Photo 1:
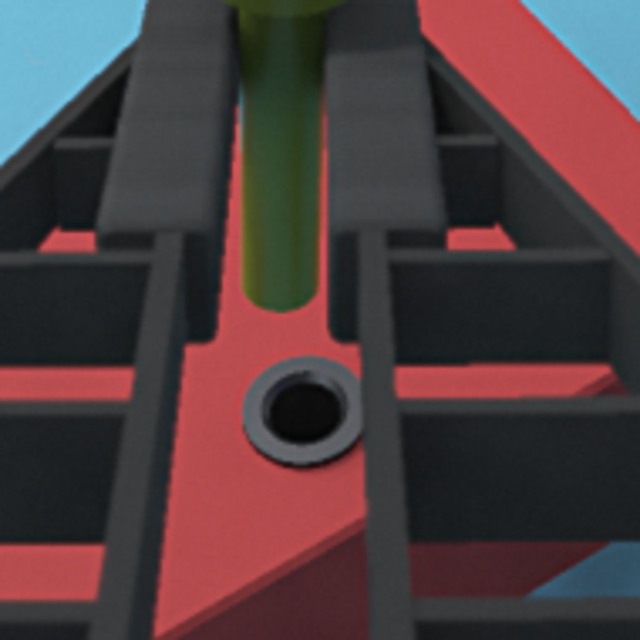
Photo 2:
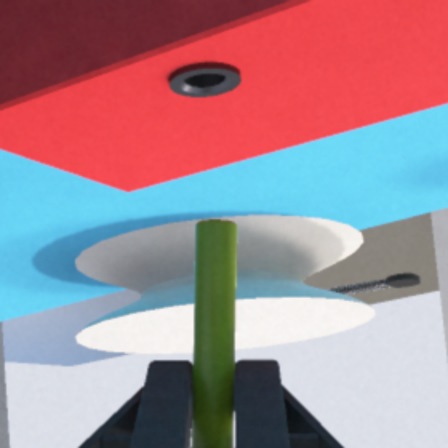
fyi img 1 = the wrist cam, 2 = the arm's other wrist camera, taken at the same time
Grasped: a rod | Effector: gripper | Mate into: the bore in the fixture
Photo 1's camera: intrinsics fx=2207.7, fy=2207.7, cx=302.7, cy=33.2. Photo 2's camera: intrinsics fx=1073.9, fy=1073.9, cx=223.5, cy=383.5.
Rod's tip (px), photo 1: (280, 285)
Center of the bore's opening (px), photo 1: (304, 408)
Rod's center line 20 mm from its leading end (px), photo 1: (282, 113)
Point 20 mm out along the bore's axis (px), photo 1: (283, 278)
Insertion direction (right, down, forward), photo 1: [0.09, 0.68, 0.72]
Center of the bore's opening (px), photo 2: (205, 83)
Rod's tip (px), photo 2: (216, 222)
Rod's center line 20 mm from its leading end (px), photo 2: (214, 350)
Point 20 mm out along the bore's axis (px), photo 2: (215, 203)
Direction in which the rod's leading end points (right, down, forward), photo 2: [0.02, -1.00, 0.03]
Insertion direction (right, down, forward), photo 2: [-0.09, -0.99, 0.11]
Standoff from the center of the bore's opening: 24 mm
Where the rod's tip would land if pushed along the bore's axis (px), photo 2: (203, 73)
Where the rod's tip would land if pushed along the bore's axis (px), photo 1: (306, 444)

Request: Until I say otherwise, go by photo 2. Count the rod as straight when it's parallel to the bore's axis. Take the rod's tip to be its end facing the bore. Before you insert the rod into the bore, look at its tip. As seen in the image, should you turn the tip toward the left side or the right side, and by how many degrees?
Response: The left side, 6 degrees

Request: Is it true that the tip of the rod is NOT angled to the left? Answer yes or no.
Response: yes

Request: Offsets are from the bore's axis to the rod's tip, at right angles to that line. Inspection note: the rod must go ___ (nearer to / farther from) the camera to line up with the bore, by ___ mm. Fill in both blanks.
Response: Farther from, 4 mm

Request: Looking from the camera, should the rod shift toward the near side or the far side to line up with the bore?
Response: Far side

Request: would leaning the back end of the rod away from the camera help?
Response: no
